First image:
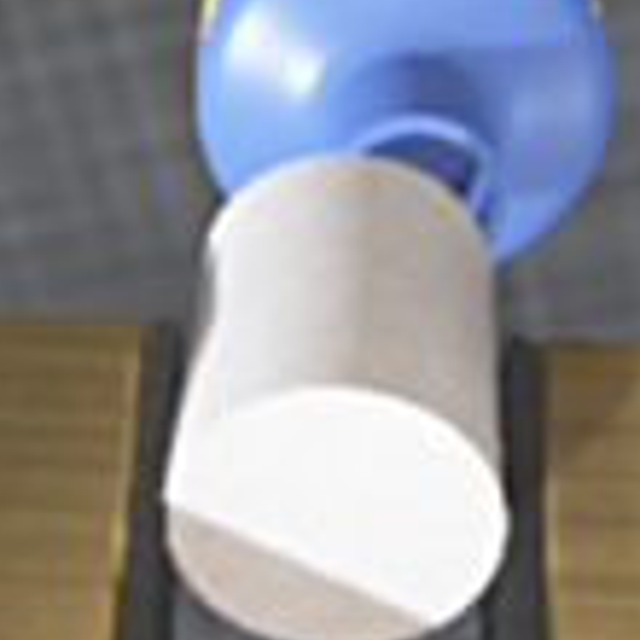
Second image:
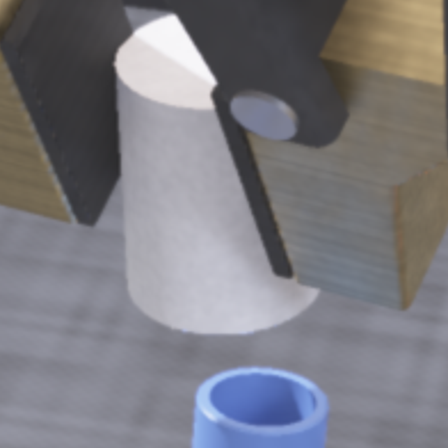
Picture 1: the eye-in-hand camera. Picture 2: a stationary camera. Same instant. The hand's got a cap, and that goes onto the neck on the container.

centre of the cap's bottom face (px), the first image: (347, 274)
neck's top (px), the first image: (415, 201)
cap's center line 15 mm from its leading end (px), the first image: (336, 459)
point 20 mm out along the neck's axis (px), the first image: (435, 379)
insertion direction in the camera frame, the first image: [0.02, -0.43, 0.90]
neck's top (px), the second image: (262, 399)
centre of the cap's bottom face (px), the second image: (224, 283)
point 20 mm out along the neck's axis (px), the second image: (283, 164)
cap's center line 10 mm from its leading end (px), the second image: (220, 170)
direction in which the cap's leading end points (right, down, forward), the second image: [0.09, 0.81, 0.57]
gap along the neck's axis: 9.1 mm
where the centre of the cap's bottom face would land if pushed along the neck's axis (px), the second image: (216, 386)
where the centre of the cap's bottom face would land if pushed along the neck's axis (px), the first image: (344, 201)
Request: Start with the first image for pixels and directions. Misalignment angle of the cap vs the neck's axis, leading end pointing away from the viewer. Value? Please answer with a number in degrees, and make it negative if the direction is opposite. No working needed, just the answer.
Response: -7
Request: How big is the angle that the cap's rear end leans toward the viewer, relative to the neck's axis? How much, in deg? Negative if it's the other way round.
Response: -7
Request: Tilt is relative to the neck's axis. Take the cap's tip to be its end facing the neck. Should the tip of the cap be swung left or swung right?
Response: It should be swung left.
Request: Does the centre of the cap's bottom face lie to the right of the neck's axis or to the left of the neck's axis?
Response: left
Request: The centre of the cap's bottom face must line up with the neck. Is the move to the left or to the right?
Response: right
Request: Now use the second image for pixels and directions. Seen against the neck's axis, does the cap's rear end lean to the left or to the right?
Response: left
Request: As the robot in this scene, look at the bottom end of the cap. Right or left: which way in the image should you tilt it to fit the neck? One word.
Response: left
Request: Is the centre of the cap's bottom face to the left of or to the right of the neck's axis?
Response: left
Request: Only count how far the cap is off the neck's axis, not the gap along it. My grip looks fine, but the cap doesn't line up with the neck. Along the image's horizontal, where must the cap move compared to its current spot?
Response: To the right of it.
